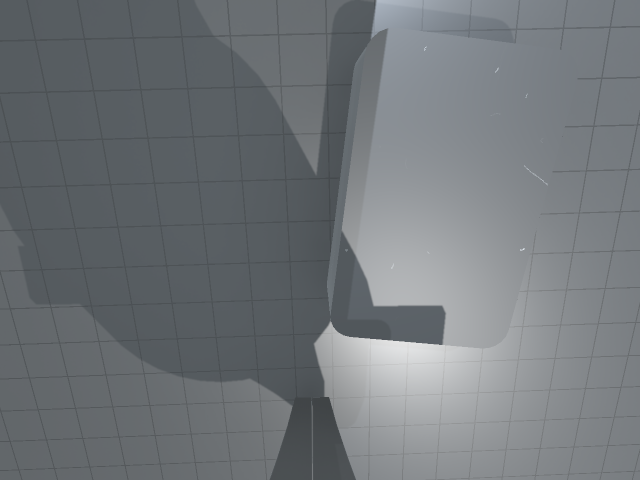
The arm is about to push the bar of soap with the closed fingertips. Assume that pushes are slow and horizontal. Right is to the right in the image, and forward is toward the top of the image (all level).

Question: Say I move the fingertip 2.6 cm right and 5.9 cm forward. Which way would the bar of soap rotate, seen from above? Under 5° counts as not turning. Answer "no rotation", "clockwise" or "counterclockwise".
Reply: no rotation
